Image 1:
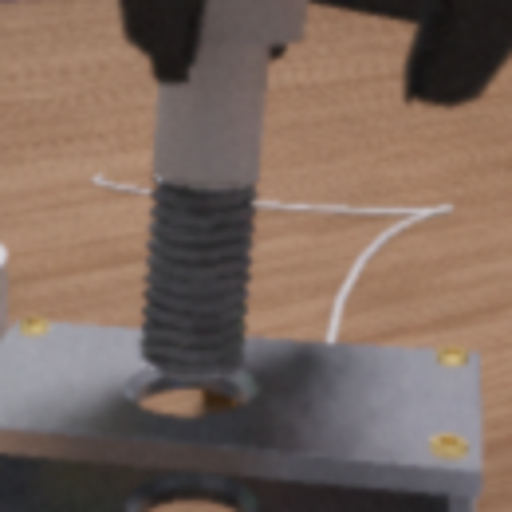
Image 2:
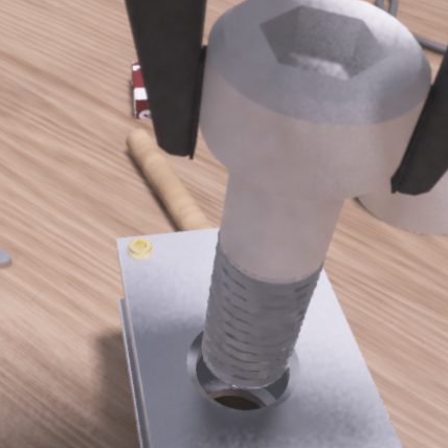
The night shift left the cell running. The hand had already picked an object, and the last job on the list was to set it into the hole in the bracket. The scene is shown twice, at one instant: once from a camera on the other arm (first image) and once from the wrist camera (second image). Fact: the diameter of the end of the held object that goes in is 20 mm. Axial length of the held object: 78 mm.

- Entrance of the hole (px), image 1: [190, 386]
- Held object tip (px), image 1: [191, 362]
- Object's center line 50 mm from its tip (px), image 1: [211, 101]
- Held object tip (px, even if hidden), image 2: [245, 350]
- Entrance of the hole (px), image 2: [243, 363]
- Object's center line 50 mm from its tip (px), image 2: [286, 186]
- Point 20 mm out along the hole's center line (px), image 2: [253, 305]
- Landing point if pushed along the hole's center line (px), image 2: [243, 363]
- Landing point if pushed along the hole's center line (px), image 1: [191, 386]
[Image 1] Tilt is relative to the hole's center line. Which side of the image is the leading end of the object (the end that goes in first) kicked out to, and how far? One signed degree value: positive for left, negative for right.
4.5°
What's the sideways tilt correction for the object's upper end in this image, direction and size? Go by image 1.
Left, 4.5°
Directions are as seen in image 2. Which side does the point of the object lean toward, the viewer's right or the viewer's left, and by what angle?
The viewer's left, 2.5°
